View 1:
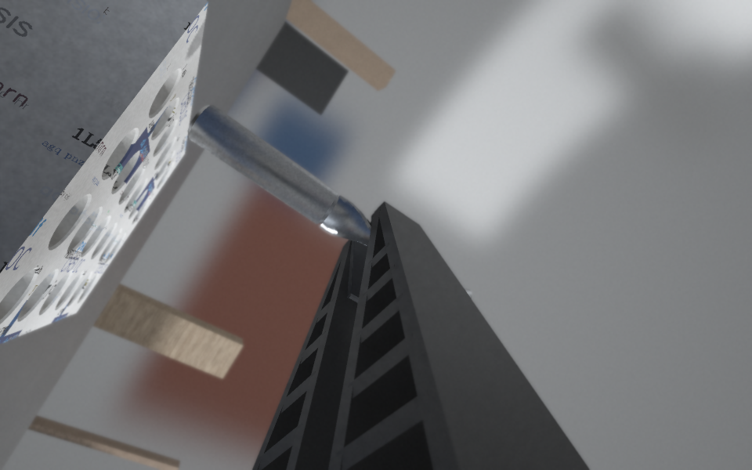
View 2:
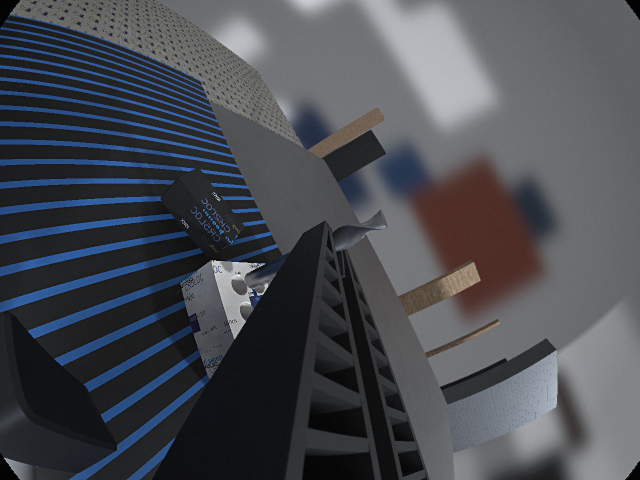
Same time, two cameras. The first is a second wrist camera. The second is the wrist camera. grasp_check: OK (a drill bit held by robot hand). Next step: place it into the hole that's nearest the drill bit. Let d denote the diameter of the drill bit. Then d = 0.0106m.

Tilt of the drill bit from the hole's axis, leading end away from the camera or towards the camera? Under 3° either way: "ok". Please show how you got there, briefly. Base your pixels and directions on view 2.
If it were straight, the drill bit would be seen about 51° from end-on
It's seen about 43° from end-on
Its back end leans 51 - 43 = 8° towards the camera, so its leading end points away from the camera
Answer: away

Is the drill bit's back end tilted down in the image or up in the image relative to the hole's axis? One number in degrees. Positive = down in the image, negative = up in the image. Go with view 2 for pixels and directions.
3

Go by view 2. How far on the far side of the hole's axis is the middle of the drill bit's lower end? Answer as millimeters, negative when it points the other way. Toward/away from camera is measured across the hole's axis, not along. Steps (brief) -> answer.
View 2: leading end at (250, 281), hole at (239, 285)
View 1: leading end at (198, 119), hole at (165, 93)
Let g be the gap along the axis, d the offset away from view 2's camera, and s the offset downward in view 2
s ≈ 1.1 mm
In view 2 it looks 7.1 mm out along the axis: 0.75 g + 0.67 d = 7.1
In view 1 it looks 9.0 mm out along the axis: 0.98 g + 0.19 d - 0.01 s = 9.0
Solving: g = 9.1 mm, d = 0.4 mm
Answer: 0.4
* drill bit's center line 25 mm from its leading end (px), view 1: (282, 177)
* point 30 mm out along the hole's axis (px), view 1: (273, 162)
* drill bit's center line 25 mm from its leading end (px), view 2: (277, 268)
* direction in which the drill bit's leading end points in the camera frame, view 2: [-0.80, 0.39, 0.46]
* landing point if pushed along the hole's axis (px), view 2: (240, 286)
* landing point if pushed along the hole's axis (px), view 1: (163, 97)

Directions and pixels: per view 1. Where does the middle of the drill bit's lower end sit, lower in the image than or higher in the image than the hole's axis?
lower
